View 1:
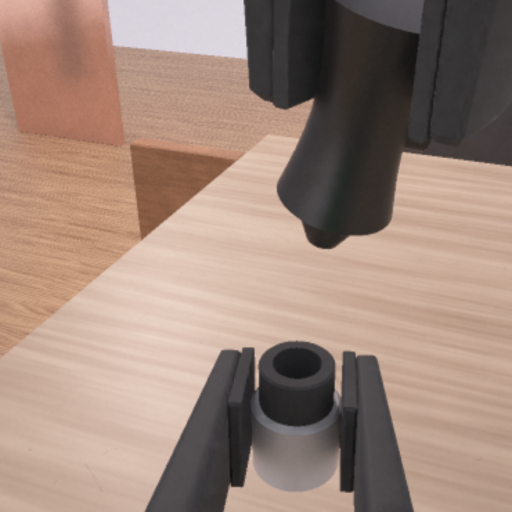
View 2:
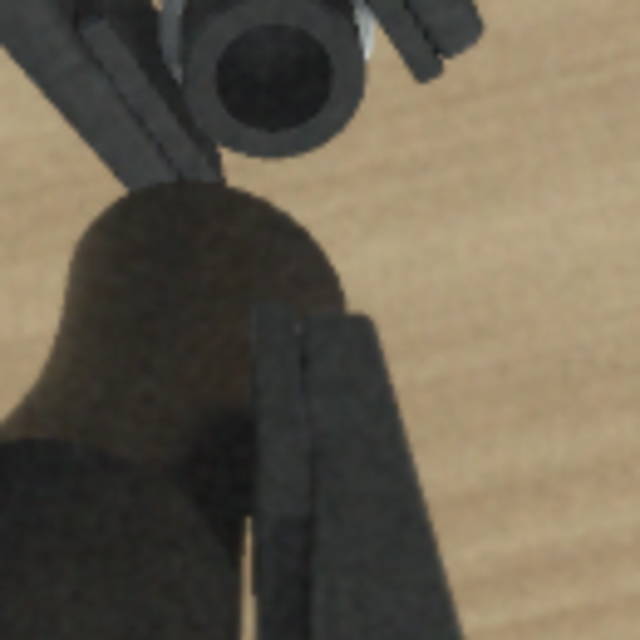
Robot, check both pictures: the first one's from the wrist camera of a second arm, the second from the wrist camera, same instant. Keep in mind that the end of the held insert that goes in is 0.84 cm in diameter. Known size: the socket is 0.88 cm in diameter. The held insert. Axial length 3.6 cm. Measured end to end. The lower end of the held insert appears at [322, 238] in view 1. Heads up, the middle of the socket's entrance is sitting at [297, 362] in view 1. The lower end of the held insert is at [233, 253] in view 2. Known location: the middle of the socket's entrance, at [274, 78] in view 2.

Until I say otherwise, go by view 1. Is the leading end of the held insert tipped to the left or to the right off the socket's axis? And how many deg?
Left, 12°

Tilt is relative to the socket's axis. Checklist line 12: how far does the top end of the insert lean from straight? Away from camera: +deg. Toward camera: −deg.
-9°

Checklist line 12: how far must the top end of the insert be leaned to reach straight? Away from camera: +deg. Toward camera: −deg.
9°

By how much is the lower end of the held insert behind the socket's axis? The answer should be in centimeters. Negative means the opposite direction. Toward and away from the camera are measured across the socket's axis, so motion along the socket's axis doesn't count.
-0.19

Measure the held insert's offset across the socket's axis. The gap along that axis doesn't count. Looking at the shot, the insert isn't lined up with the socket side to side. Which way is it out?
Right

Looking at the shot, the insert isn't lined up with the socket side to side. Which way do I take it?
Left
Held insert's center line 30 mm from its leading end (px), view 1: [381, 54]
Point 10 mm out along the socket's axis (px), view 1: [298, 316]
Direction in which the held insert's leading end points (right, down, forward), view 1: [-0.23, 0.75, 0.61]
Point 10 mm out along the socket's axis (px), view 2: [282, 138]
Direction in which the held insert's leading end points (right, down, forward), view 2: [0.26, -0.35, 0.90]
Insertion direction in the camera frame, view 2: [0.00, -0.37, 0.93]
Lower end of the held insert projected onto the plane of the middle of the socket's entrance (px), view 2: [219, 82]
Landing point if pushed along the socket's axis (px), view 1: [317, 370]
